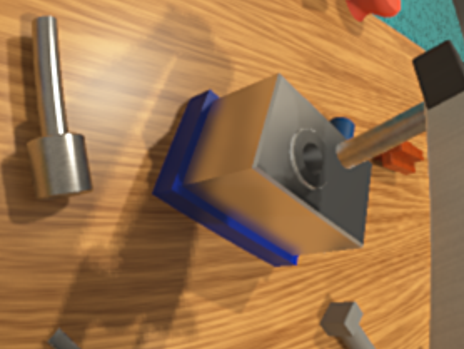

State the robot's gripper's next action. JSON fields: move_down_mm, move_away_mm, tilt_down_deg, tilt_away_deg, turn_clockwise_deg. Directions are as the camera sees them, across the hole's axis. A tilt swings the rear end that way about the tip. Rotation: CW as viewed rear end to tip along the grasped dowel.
{"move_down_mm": -2.5, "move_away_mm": -3.3, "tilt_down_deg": 10, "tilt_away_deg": -8, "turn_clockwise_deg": 0}
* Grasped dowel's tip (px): [343, 156]
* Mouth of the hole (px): [312, 158]
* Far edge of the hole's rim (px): [321, 156]
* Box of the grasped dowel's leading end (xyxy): [336, 144, 350, 168]
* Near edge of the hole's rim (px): [303, 160]
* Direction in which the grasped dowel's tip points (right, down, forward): [-0.80, 0.46, 0.38]
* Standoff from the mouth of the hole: 12.0 mm
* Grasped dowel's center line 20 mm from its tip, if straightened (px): [388, 144]
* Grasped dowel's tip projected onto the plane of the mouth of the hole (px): [318, 163]
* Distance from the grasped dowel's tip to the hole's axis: 4.1 mm
